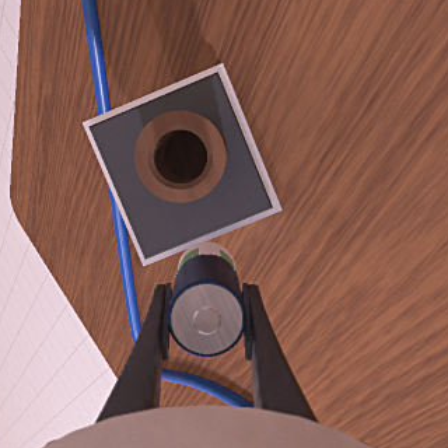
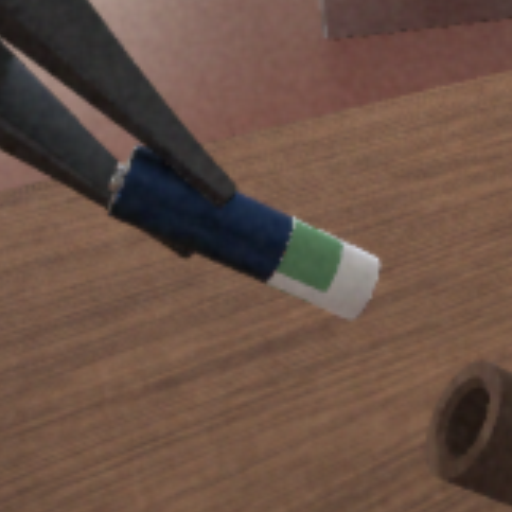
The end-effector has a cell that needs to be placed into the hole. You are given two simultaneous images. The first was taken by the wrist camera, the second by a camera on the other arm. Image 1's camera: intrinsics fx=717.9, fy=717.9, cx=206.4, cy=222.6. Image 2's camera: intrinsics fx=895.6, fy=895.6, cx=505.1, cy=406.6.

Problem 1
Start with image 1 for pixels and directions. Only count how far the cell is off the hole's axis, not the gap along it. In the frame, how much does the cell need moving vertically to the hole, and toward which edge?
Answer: 27.6 mm, toward the top edge

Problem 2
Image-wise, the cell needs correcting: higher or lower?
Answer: Higher

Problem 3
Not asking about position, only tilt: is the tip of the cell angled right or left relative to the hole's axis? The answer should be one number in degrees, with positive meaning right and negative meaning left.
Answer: -2

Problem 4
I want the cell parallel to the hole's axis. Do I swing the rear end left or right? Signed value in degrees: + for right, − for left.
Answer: -2

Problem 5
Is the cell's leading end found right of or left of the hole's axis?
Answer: right

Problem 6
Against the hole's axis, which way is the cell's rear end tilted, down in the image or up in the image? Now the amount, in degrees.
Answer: 0°
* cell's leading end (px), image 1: [206, 269]
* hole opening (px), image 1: [180, 156]
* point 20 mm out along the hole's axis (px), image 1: [173, 158]
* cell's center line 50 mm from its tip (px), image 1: [206, 319]
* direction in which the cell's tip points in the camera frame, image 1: [0.00, -0.11, 0.99]
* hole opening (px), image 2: [461, 419]
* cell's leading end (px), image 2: [363, 289]
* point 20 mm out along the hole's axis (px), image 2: [375, 381]
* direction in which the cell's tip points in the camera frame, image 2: [0.81, 0.34, 0.49]
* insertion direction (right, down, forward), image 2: [0.78, 0.35, 0.51]
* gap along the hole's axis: 20.8 mm
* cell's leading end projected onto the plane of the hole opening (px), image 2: [445, 329]
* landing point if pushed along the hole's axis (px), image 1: [209, 256]
